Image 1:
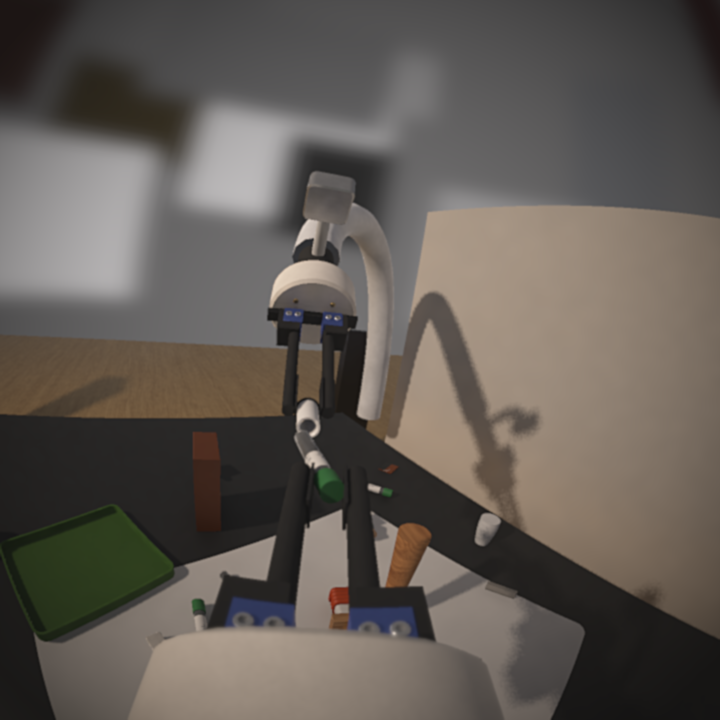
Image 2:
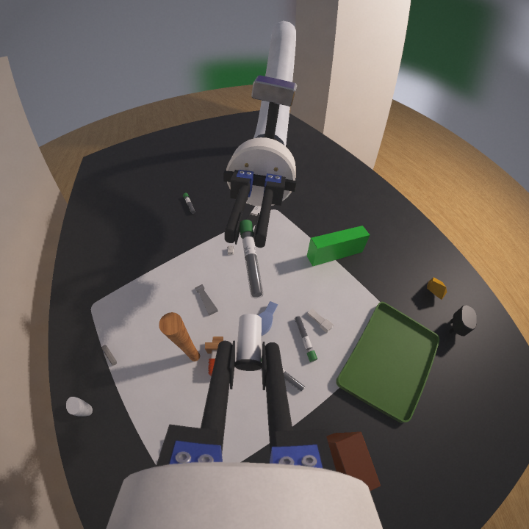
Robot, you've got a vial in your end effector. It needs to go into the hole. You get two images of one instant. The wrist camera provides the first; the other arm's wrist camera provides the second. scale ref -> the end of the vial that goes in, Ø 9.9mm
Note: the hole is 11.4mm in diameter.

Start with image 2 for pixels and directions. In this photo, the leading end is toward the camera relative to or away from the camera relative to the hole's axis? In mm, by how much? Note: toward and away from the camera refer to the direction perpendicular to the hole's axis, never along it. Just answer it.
toward, 2.0 mm
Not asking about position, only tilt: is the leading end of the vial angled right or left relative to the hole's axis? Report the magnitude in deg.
right, 11°
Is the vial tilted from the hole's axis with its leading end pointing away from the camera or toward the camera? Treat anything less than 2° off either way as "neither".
away
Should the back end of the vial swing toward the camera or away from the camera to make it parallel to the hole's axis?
away
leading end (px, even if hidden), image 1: [302, 436]
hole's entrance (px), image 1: [308, 427]
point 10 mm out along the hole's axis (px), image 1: [308, 434]
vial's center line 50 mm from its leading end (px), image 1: [321, 471]
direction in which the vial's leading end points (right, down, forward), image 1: [-0.33, -0.14, 0.93]
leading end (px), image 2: [257, 295]
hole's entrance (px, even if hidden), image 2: [250, 319]
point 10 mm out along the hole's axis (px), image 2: [251, 307]
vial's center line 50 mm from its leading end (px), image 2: [248, 242]
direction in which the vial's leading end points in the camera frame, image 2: [0.16, 0.83, -0.53]
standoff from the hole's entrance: 18.7 mm
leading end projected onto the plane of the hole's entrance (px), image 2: [256, 318]
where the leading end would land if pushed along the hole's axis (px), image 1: [302, 424]
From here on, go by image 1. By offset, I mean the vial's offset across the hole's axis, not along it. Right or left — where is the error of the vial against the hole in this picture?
Left
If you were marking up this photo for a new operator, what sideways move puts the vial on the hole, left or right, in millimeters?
Right, 4.1 mm
